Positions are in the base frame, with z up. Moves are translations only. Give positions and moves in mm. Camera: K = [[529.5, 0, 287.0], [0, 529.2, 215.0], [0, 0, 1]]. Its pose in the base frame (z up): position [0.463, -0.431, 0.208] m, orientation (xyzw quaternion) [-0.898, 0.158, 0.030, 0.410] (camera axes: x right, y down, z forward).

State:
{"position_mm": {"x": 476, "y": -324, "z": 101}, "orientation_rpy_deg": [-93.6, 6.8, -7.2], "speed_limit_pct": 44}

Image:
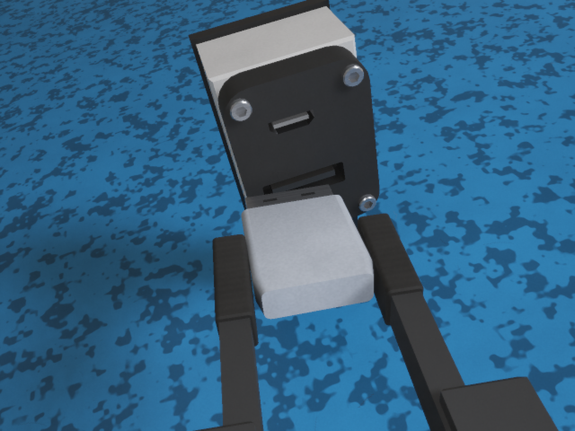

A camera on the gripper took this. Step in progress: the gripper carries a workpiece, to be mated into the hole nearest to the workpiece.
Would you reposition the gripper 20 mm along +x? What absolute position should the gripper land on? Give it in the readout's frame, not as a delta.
{"x": 496, "y": -324, "z": 101}
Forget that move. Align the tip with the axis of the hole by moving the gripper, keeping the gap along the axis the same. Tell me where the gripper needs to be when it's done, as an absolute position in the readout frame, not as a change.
{"x": 484, "y": -324, "z": 101}
